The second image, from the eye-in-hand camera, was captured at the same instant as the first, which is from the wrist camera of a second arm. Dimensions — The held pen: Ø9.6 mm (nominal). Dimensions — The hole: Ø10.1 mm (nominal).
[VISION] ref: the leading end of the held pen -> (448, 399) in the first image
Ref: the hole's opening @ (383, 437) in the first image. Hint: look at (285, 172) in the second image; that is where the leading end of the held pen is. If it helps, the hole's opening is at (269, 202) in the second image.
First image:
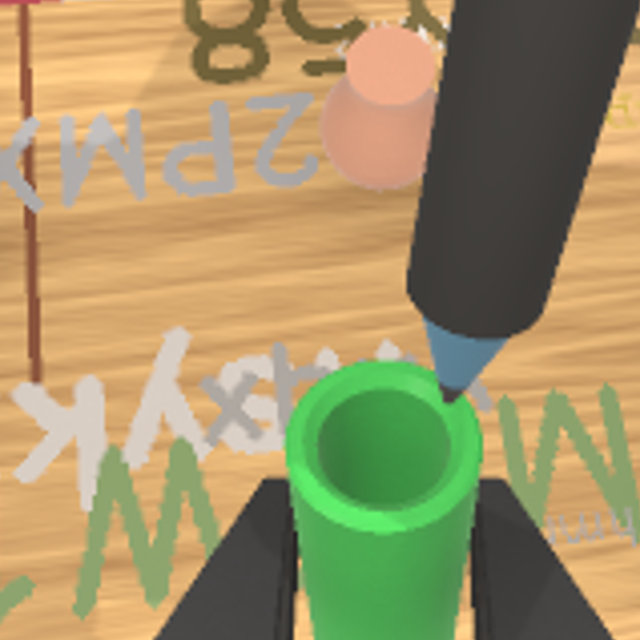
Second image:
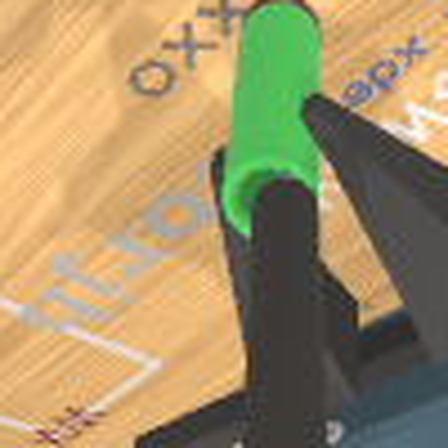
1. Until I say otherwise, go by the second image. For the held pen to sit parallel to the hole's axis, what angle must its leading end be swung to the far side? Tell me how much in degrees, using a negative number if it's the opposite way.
-8.9

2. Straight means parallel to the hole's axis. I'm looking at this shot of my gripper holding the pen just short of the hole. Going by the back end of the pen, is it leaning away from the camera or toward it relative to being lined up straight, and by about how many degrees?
Toward the camera, 8.9°

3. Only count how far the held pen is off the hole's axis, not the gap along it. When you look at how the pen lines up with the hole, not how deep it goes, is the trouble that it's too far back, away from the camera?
No

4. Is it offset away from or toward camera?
Toward

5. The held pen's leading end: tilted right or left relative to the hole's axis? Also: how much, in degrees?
1.3 degrees left

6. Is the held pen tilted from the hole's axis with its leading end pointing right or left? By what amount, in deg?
1.3 degrees left
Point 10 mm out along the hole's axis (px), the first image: (383, 359)
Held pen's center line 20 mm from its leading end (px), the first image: (498, 194)
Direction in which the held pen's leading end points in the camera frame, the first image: [-0.11, 0.71, 0.69]
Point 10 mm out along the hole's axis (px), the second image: (266, 243)
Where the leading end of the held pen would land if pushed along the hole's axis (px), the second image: (285, 171)
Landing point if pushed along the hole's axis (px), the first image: (448, 401)
